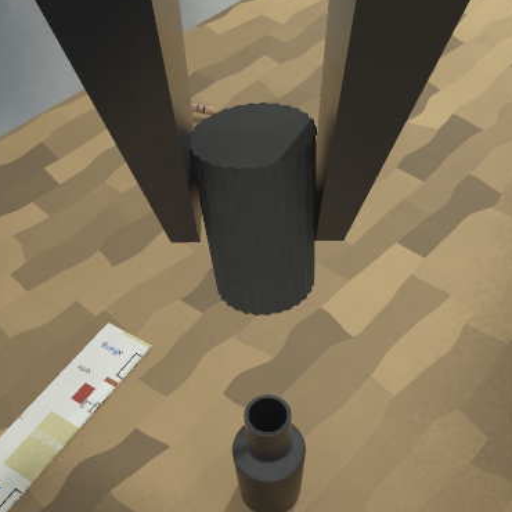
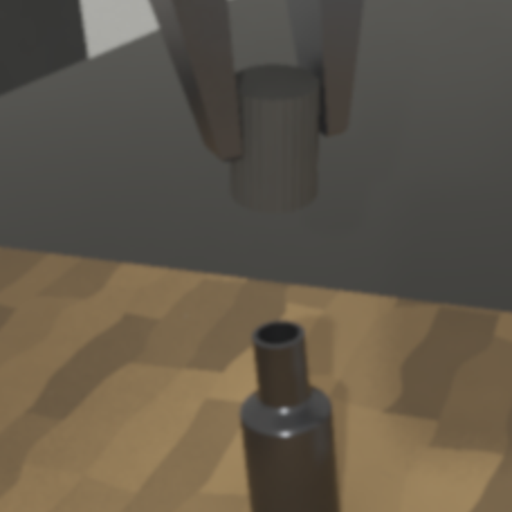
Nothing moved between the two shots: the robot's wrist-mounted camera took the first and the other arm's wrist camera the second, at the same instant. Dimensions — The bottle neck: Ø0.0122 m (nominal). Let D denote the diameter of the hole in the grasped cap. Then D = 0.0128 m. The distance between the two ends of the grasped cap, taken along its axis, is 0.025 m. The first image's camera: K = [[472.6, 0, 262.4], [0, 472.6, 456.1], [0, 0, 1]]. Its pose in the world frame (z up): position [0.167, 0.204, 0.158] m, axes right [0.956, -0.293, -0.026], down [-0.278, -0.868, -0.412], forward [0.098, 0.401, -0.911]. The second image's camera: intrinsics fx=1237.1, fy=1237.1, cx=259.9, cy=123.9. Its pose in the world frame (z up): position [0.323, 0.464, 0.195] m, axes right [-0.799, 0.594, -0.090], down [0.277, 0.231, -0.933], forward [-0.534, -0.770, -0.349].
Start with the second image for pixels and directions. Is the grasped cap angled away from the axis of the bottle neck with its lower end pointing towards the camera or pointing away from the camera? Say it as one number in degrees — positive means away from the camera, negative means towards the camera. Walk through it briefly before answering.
If it were straight, the grasped cap would be seen about 66° from end-on
It's seen about 61° from end-on
Its back end leans 66 - 61 = 5° towards the camera, so its lower end points away from the camera
Answer: 5
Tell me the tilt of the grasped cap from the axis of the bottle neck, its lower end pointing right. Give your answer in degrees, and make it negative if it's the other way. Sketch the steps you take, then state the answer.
Lower end at [273, 191]
20 mm back along its center line: [274, 105]
If it were straight, that would be at [265, 102]
The difference has a component of 8.6 px right
At about 4.89 px/mm, that's 8.6 / 4.89 = 1.8 mm
Its back end leans asin(1.8 / 20) = 5° that way, so its lower end points left
Answer: -5
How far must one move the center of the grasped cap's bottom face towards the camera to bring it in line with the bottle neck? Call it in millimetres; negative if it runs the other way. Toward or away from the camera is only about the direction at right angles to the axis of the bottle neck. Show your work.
The second image: lower end at [273, 191], bottle neck at [278, 333]
The first image: lower end at [265, 281], bottle neck at [267, 414]
Let g be the gap along the axis, d the offset away from the second image's camera, and s the offset to the right in the second image
s ≈ 2.0 mm
In the second image it looks 29.3 mm out along the axis: 0.87 g + 0.5 d = 29.3
In the first image it looks 25.1 mm out along the axis: 0.49 g - 0.82 d + 0.29 s = 25.1
Solving: g = 37.9 mm, d = -7.3 mm
Answer: -7.3
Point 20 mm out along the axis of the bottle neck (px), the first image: [266, 369]
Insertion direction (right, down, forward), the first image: [0.03, 0.41, 0.91]
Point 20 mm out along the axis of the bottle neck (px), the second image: [270, 254]
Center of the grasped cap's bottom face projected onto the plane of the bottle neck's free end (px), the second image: [288, 348]
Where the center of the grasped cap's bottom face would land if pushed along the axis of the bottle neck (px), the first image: [268, 390]
